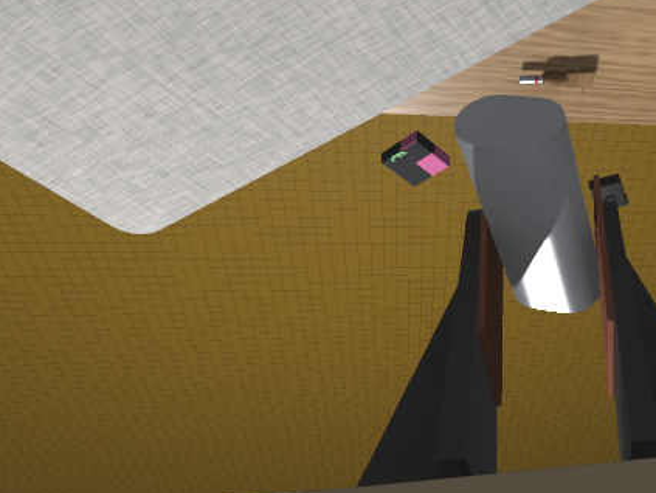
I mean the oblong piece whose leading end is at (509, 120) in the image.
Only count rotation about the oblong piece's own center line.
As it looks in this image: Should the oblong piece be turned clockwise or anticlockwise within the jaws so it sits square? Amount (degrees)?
anticlockwise, 20°
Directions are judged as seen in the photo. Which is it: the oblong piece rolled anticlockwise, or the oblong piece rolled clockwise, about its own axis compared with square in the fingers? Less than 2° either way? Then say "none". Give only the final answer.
clockwise
